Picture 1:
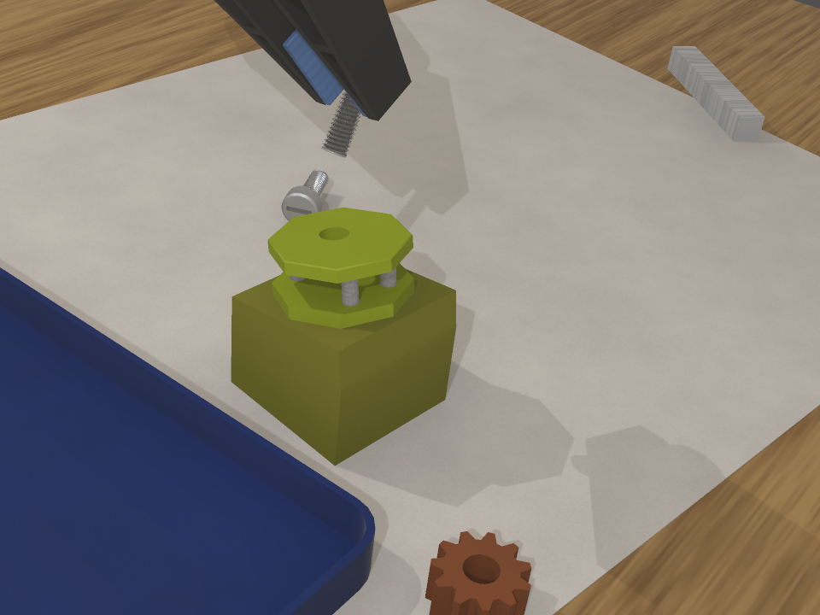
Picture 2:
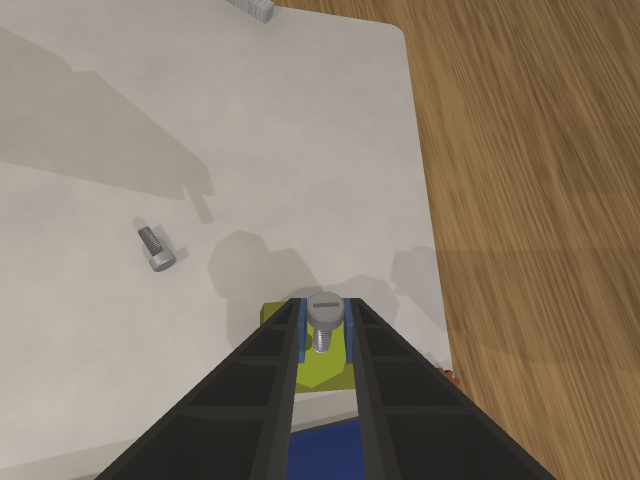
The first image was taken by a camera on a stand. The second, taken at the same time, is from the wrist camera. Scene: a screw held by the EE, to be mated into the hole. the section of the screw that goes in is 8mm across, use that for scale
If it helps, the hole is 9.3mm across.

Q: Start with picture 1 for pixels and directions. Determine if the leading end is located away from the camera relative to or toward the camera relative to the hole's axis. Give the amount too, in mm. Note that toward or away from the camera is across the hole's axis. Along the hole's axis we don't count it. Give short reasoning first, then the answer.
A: Leading end at (333, 153), hole at (334, 233)
Gap along the axis ≈ 29.8 mm
Pushed straight in, it lands at (339, 245)
Its miss has a component of 12.3 px toward the camera
Scale that way ≈ 1.42 px/mm
Offset = 12.3 / 1.42 = 8.7 mm
Answer: Toward, 8.7 mm
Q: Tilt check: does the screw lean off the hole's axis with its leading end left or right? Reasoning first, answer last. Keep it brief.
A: Leading end at (333, 153)
10 mm back along its center line: (345, 120)
If it were straight, that would be at (331, 120)
The difference has a component of 14.3 px right
At about 3.5 px/mm, that's 14.3 / 3.5 = 4.1 mm
Its rear end leans asin(4.1 / 10) = 24° that way, so its leading end points left
Answer: Left
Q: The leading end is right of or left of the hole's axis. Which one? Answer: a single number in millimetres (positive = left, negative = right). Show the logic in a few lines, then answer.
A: Leading end at (333, 153), hole at (334, 233)
Gap along the axis ≈ 29.8 mm
Pushed straight in, it lands at (339, 245)
Its miss has a component of 4.8 px right
Scale that way ≈ 3.29 px/mm
Offset = 4.8 / 3.29 = 1.5 mm
Answer: -1.5
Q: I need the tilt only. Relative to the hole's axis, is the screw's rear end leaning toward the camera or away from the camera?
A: Away
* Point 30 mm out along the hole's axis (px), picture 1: (328, 141)
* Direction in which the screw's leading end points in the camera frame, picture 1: [-0.36, 0.92, 0.18]
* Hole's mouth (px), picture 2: (303, 341)
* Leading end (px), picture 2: (321, 345)
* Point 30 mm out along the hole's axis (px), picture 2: (303, 336)
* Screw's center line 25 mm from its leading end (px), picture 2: (325, 310)
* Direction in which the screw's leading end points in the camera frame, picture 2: [-0.08, 0.74, 0.66]
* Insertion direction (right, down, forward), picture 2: [-0.04, 0.33, 0.94]
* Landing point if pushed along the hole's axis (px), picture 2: (319, 349)
